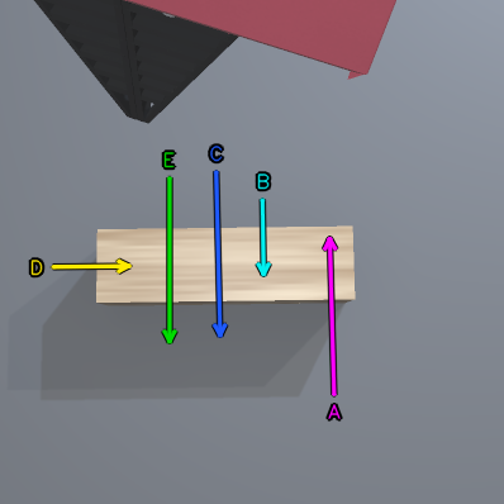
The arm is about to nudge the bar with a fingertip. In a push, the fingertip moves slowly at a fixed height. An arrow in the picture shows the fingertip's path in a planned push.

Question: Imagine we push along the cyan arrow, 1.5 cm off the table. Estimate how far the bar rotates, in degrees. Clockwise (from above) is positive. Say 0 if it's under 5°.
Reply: 21

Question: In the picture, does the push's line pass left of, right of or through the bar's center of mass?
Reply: Right of it

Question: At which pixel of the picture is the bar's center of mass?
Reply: (226, 267)

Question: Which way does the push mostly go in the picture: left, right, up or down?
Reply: down

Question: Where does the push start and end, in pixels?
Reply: From (262, 200) to (263, 274)
